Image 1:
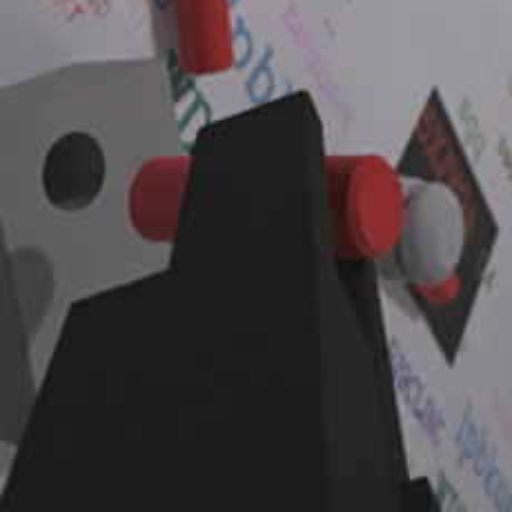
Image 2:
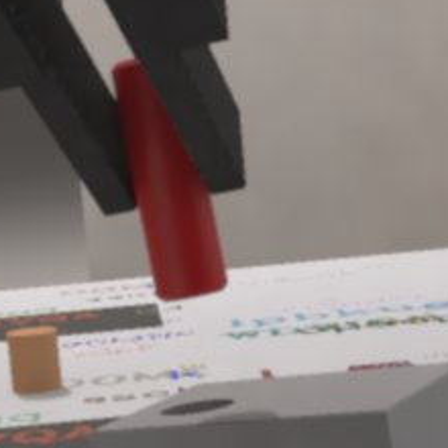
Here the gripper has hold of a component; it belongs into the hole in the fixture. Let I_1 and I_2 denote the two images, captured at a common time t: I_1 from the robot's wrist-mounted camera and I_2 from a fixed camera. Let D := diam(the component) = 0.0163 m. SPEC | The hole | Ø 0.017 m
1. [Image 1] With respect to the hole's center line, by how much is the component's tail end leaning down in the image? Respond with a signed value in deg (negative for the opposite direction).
-2.2
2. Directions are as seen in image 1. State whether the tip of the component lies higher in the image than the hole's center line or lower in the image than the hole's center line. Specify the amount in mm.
Lower, 4.1 mm
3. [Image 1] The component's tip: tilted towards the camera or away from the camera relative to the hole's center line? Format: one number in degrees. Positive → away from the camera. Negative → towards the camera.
0.9
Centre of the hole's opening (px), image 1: (74, 171)
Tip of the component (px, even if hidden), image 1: (155, 198)
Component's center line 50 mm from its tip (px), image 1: (366, 205)
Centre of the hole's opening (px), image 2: (197, 407)
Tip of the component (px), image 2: (193, 295)
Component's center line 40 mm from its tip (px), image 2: (157, 117)
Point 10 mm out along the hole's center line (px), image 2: (190, 363)
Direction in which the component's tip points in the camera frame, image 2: [0.20, 0.98, 0.06]
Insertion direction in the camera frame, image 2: [0.17, 0.98, 0.08]
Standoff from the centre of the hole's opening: 25.0 mm
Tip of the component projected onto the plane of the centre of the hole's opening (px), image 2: (211, 406)
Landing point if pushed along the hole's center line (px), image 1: (75, 191)
